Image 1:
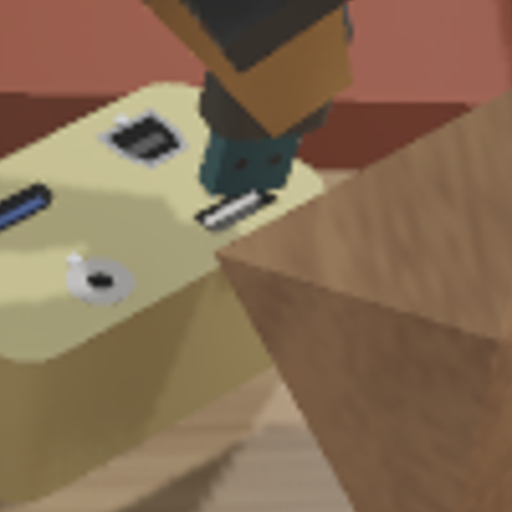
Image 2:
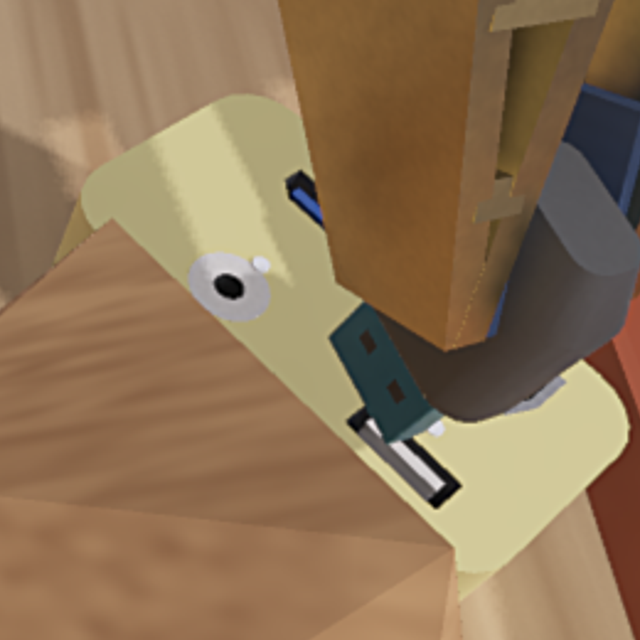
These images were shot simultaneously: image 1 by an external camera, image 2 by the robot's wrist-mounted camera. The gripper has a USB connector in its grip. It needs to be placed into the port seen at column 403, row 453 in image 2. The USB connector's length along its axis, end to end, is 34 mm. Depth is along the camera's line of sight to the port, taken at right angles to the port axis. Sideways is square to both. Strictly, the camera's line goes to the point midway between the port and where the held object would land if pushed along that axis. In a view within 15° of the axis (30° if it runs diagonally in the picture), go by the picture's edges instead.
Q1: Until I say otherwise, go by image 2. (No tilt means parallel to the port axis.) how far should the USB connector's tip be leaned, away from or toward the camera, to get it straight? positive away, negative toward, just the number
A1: -5°
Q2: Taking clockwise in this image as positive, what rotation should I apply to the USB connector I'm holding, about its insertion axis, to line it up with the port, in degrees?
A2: -17°
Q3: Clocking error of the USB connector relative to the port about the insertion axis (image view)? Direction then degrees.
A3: CW 17 deg
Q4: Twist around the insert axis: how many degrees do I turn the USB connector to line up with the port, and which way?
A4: 17°, counterclockwise
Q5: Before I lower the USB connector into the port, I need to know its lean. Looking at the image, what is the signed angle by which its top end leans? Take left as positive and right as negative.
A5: -6°
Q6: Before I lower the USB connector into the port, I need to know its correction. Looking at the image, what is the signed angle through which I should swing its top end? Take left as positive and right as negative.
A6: 6°
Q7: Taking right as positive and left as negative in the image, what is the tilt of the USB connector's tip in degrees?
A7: -6°
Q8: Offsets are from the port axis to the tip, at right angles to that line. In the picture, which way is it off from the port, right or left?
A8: left
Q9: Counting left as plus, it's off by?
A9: 6.4 mm
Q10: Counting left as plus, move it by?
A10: -6.4 mm
